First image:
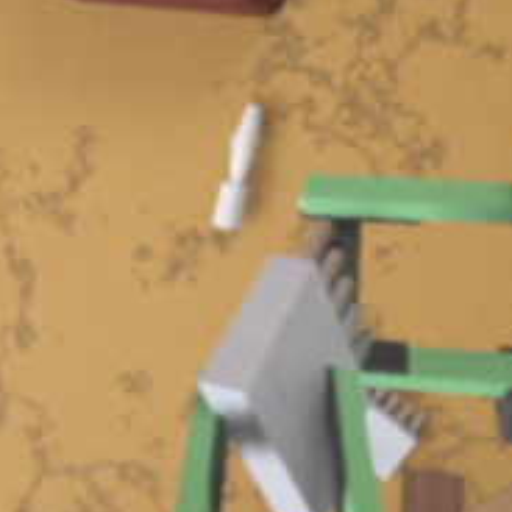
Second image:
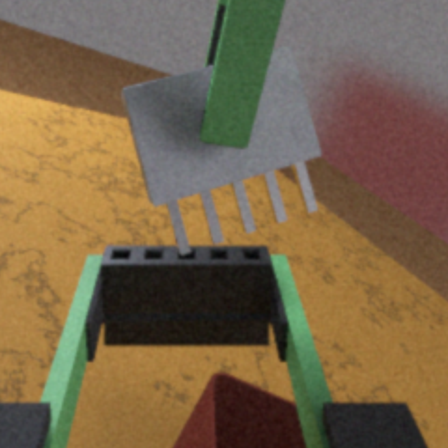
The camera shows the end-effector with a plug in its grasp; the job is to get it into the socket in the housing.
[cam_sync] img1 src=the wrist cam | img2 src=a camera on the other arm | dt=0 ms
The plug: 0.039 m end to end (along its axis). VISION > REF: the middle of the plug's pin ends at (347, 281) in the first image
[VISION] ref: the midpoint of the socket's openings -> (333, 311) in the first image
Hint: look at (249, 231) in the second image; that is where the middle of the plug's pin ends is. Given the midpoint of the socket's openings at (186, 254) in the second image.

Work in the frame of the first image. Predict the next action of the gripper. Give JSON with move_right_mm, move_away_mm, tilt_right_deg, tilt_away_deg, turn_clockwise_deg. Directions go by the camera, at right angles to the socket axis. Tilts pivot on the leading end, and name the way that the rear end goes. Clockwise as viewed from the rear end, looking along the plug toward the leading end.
{"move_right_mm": -2.0, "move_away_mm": 15.1, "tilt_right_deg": 13, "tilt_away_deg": -17, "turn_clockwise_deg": 13}

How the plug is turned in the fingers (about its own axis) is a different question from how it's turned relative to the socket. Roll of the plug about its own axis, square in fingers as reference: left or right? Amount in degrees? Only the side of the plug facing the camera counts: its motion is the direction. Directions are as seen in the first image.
left, 19°
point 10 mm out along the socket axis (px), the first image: (327, 343)
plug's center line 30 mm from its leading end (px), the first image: (286, 413)
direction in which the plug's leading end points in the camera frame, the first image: [0.41, -0.62, 0.67]
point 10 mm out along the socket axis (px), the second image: (186, 216)
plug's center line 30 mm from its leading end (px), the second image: (215, 107)
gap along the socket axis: 8 mm
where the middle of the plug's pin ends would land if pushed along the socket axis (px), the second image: (248, 262)
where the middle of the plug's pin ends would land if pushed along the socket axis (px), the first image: (351, 257)
